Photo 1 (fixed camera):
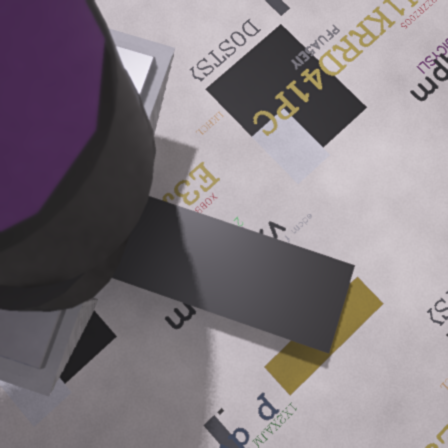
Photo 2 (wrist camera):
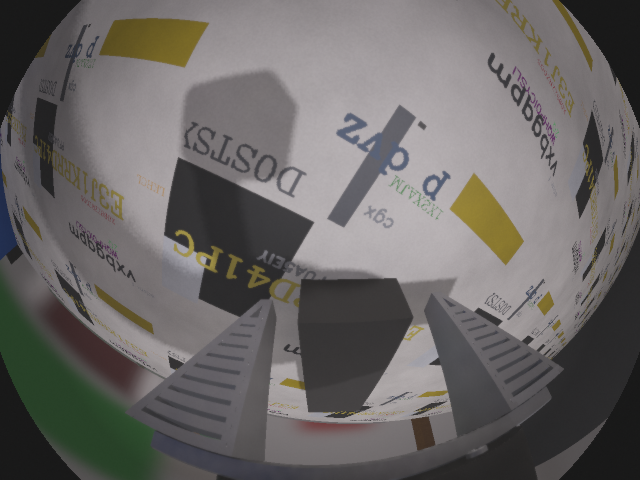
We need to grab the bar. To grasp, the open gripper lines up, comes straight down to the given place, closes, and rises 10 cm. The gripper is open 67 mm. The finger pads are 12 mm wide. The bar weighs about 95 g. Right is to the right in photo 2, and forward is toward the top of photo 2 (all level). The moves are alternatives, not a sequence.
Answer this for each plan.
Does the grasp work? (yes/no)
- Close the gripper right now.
yes
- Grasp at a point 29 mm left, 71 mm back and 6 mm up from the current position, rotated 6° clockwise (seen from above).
no
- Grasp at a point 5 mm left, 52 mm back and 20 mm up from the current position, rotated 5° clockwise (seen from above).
no
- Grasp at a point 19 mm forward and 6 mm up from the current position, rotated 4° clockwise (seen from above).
no
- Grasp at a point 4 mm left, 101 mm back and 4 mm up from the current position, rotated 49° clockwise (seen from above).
no
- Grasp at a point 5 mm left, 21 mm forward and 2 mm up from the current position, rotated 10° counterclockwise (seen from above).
no
